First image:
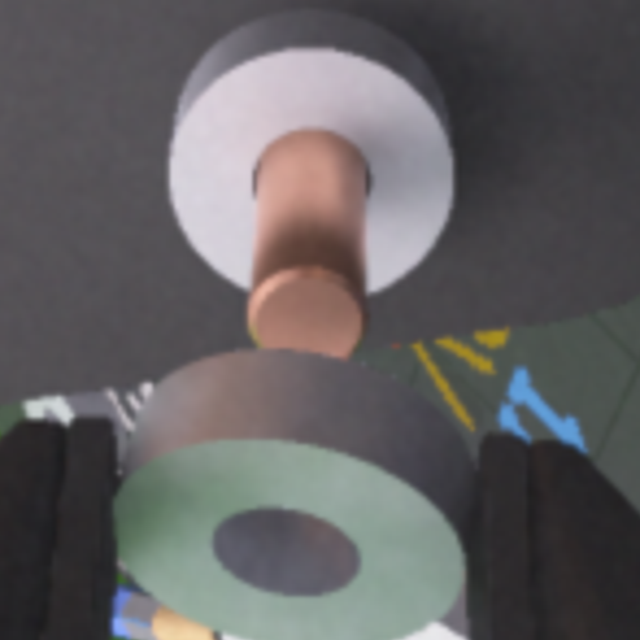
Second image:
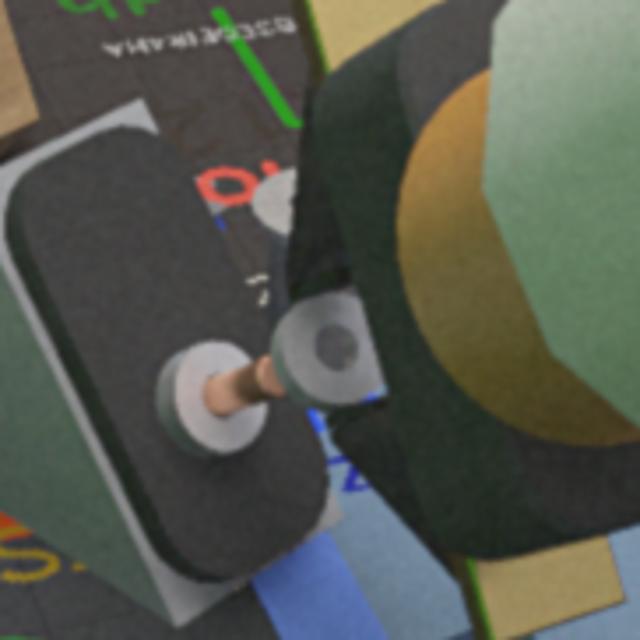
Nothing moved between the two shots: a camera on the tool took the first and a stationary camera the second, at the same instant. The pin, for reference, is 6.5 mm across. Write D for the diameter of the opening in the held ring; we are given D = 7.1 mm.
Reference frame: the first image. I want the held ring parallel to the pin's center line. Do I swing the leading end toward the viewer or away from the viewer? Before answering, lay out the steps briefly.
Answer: Leading end at (304, 462)
10 mm back along its center line: (270, 632)
If it were straight, that would be at (300, 599)
The difference has a component of 40.2 px away from the viewer
At about 16.38 px/mm, that's 40.2 / 16.38 = 2.5 mm
Its back end leans asin(2.5 / 10) = 14° that way, so its leading end points toward the viewer
Final answer: Away

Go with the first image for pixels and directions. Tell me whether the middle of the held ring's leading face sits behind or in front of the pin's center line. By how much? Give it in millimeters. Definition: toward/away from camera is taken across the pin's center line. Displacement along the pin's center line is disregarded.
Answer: 0.0 mm

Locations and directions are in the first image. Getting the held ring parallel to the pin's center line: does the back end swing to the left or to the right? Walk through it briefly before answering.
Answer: Leading end at (304, 462)
10 mm back along its center line: (270, 632)
If it were straight, that would be at (300, 599)
The difference has a component of 29.3 px to the left
At about 22.17 px/mm, that's 29.3 / 22.17 = 1.3 mm
Its back end leans asin(1.3 / 10) = 7° that way, so its leading end points to the right
Final answer: Right
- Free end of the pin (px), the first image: (308, 323)
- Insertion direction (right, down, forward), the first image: [-0.01, -0.67, 0.74]
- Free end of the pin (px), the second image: (277, 375)
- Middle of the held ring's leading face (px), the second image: (323, 358)
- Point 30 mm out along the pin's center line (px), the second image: (396, 332)
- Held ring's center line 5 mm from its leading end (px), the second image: (335, 348)
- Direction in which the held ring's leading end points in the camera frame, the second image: [-0.39, 0.40, 0.83]
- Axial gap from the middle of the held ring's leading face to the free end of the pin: 12.1 mm
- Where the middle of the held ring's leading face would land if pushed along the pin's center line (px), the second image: (276, 375)
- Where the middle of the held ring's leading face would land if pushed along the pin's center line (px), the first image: (307, 323)

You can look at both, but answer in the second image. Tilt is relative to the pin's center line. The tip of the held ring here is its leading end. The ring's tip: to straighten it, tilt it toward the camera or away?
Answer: Toward, by 14°.
